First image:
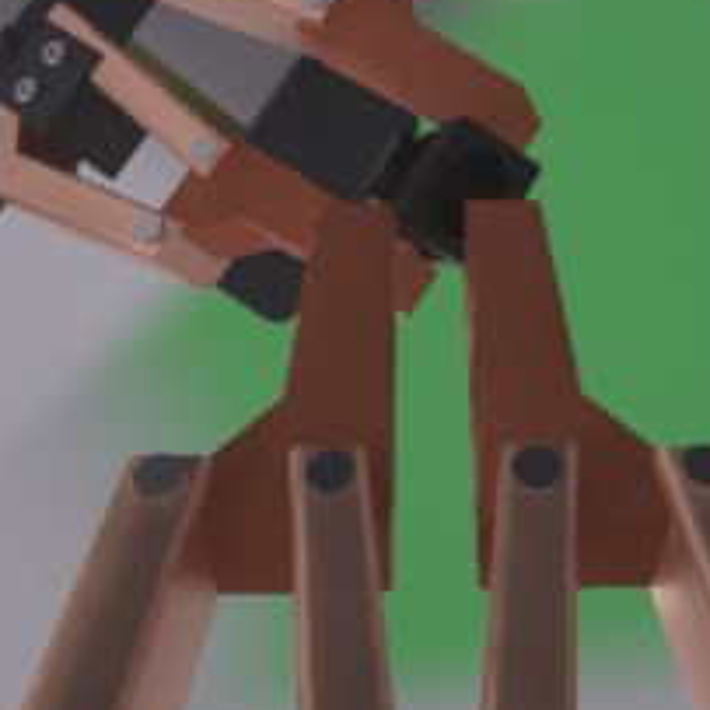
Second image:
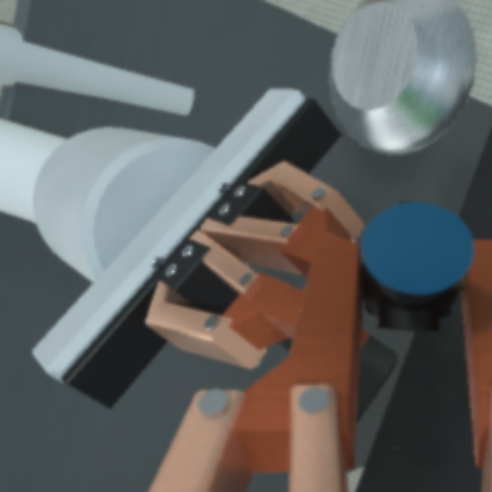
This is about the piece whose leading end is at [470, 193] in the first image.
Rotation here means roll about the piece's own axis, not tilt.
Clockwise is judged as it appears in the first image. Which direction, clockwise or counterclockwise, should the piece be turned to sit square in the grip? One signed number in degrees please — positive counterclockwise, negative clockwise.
-3.6
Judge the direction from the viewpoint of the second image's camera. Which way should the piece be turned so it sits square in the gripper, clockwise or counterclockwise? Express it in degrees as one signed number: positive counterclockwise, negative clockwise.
3.6
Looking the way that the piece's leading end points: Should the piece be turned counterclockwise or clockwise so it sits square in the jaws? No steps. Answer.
Counterclockwise
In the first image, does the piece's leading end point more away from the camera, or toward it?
Toward
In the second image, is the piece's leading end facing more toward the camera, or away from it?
Away
